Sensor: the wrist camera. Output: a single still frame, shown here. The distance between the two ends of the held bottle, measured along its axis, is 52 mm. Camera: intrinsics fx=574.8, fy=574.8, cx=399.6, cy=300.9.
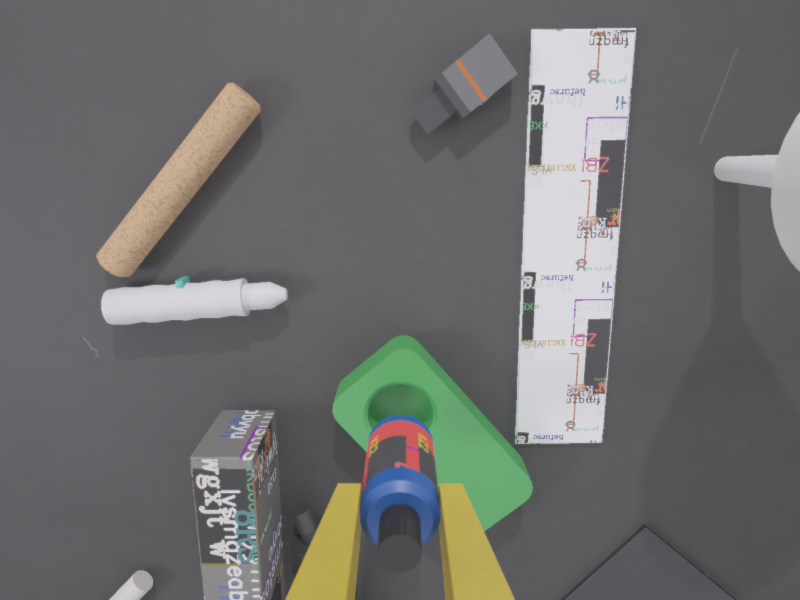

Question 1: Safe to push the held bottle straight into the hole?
Yes. It's lined up and straight, so slide it straight in.
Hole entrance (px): (400, 416)
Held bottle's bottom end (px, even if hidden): (400, 441)
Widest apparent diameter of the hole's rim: 66 px
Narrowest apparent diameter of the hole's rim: 60 px
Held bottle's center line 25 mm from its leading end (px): (400, 486)
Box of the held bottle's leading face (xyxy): [374, 417, 426, 464]
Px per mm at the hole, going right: 2.9
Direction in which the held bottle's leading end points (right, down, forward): [0.01, -0.25, 0.97]
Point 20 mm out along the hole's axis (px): (400, 445)
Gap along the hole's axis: 1.6 cm
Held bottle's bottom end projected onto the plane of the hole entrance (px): (400, 418)
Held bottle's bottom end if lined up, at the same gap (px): (400, 439)
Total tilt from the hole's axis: 0.3°
